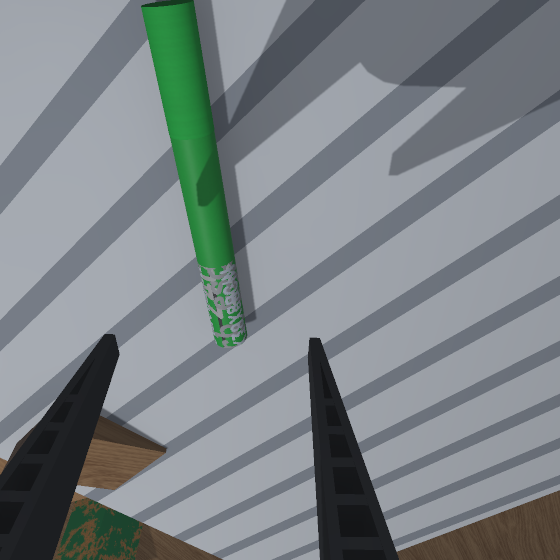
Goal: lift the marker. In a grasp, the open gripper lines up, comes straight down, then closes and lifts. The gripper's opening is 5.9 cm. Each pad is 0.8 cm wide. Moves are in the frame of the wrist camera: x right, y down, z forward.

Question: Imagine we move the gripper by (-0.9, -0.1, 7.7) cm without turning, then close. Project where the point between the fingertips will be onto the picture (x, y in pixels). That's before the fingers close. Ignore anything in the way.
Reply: (217, 320)

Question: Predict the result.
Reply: It's held firmly, and lifts cleanly.

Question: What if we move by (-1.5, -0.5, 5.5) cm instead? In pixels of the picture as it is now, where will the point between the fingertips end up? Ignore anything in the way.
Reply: (196, 315)

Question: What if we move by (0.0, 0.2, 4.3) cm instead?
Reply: (228, 335)
